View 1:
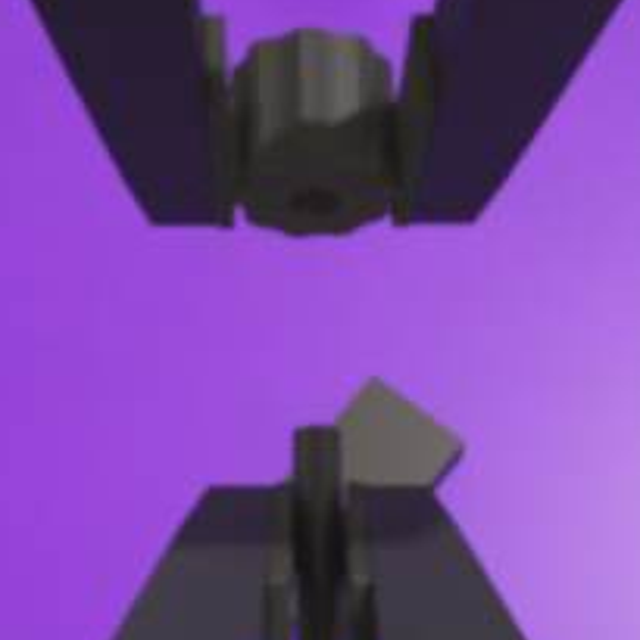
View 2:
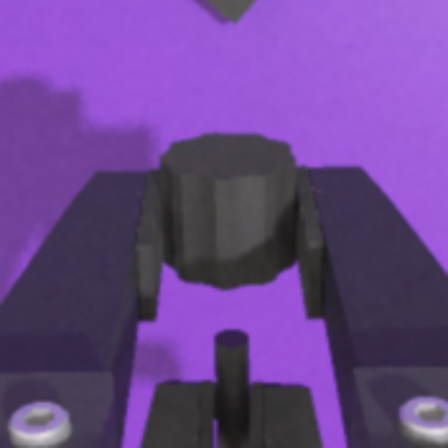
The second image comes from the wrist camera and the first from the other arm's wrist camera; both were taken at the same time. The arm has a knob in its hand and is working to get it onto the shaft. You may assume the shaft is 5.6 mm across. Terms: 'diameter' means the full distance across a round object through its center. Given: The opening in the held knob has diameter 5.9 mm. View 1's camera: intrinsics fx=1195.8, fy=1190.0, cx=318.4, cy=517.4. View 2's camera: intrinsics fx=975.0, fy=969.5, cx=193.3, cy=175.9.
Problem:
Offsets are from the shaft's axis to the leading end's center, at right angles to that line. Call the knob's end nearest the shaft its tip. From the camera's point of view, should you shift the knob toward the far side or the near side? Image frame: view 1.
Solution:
The far side
